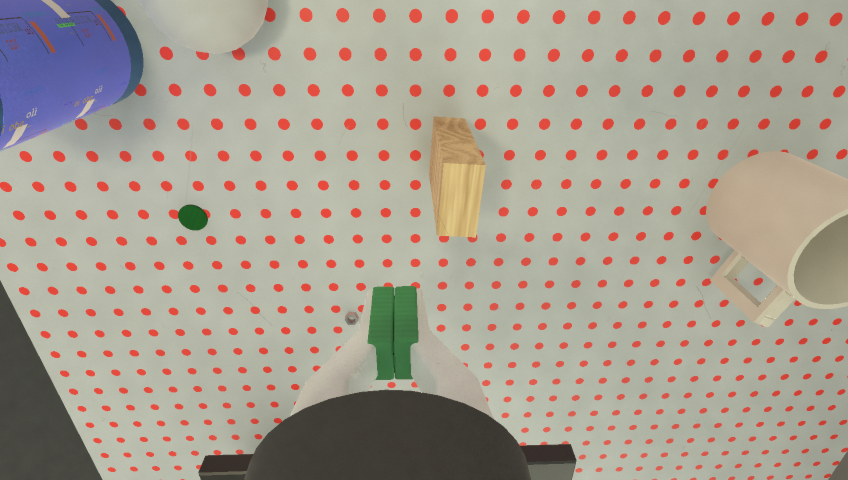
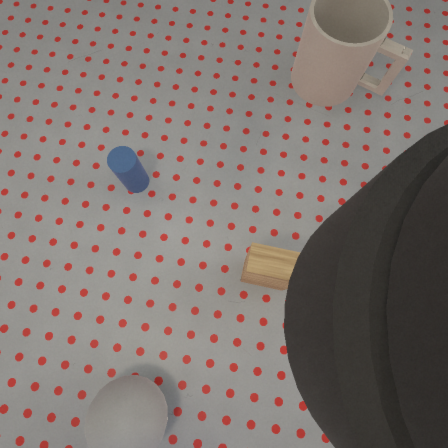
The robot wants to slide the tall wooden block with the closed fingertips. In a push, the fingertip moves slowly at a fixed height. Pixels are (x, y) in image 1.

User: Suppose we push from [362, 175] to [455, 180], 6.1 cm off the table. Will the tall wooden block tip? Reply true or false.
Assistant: true
